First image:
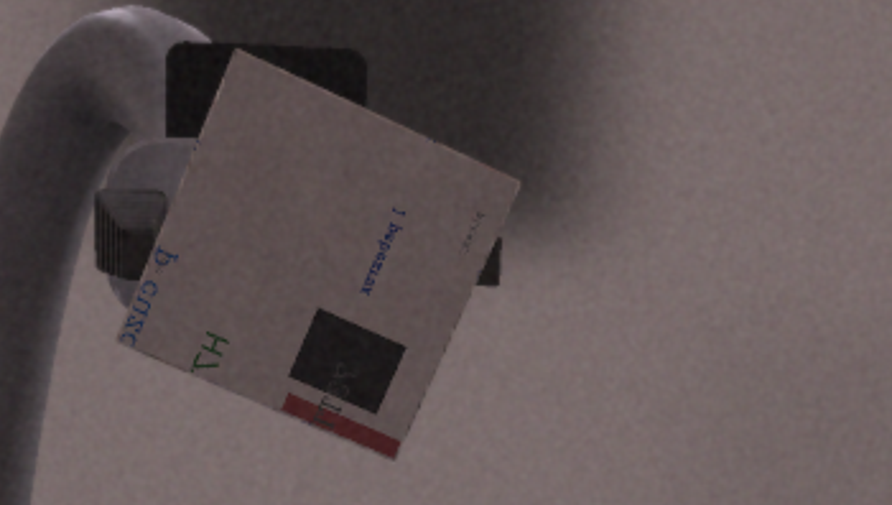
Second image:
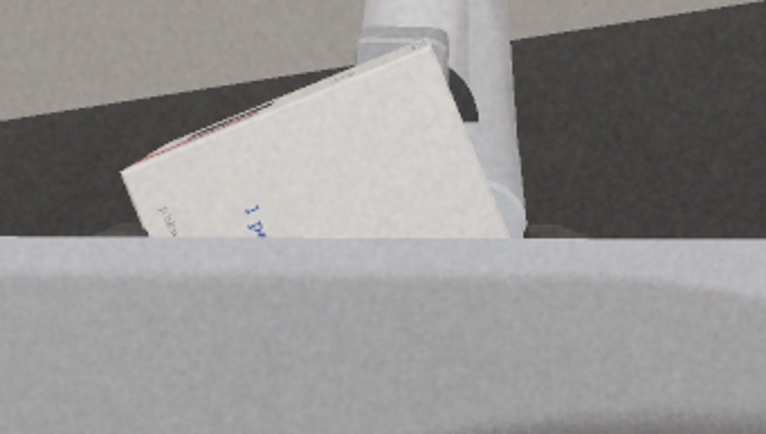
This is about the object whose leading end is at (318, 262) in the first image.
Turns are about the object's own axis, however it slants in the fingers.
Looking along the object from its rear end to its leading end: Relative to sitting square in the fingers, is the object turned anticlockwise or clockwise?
anticlockwise
